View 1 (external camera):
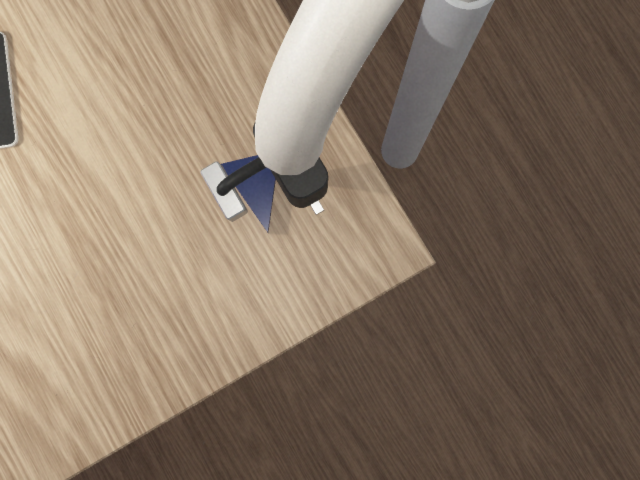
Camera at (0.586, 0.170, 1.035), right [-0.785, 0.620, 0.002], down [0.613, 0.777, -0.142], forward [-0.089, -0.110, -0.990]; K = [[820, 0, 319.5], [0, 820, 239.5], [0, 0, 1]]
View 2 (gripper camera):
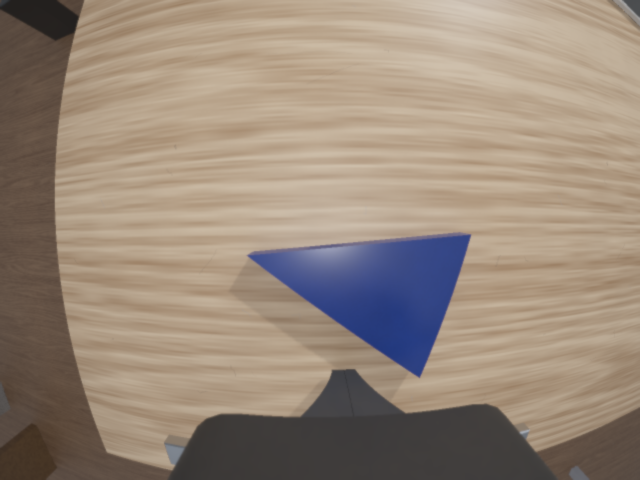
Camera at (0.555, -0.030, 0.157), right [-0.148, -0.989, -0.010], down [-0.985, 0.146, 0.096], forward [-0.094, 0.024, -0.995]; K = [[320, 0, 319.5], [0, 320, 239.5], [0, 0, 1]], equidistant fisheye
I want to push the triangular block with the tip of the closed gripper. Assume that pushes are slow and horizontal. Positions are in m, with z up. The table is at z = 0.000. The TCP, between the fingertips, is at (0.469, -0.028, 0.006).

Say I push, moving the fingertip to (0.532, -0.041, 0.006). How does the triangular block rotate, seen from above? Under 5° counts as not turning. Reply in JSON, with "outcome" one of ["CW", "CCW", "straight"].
{"outcome": "CW"}

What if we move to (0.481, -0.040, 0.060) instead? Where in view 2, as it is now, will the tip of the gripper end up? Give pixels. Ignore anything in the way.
(380, 411)
